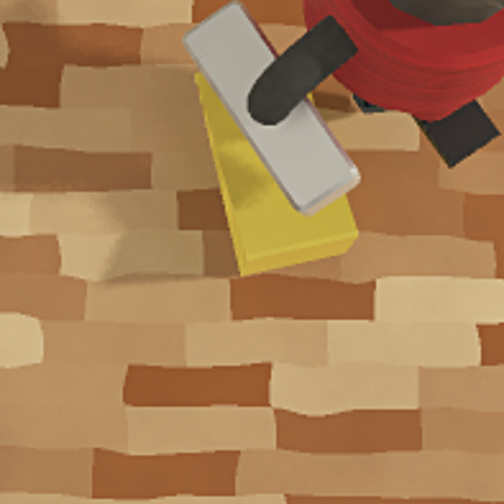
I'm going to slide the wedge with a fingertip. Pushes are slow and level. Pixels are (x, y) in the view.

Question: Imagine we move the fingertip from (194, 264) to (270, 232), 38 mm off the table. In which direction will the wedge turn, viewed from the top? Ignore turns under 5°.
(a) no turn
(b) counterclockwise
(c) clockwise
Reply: b
